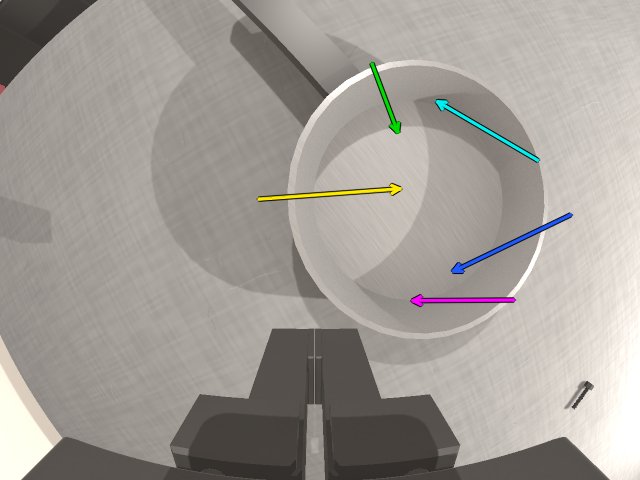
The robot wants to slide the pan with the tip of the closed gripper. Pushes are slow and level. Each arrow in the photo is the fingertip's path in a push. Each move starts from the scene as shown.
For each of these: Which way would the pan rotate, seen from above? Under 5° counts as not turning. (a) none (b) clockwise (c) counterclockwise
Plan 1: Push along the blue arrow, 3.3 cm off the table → b
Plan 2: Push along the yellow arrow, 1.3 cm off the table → a
